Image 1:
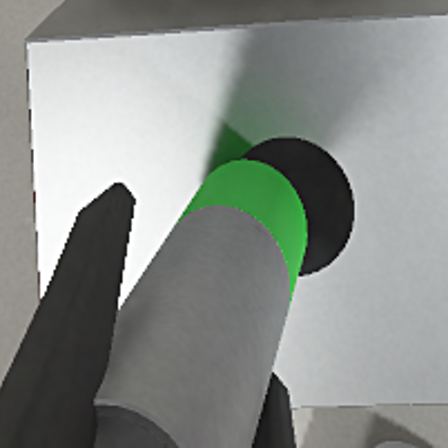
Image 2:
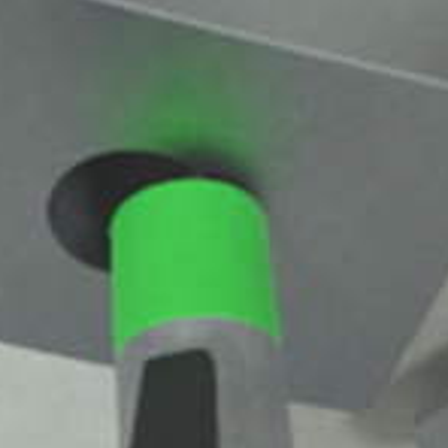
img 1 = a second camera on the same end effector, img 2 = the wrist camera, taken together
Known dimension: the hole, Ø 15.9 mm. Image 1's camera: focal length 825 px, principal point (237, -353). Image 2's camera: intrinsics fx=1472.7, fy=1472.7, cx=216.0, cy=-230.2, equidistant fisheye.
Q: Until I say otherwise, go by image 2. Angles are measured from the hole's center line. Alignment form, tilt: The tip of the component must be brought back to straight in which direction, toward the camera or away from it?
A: The tip must be brought back 10° away from the camera.
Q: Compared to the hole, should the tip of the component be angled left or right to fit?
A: Right.
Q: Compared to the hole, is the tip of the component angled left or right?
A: Left.
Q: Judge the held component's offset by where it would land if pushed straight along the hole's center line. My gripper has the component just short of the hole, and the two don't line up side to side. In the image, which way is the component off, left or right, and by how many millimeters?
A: Right, 5.2 mm
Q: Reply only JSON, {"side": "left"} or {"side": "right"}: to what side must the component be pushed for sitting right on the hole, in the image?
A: {"side": "left"}
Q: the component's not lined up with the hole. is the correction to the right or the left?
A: to the left
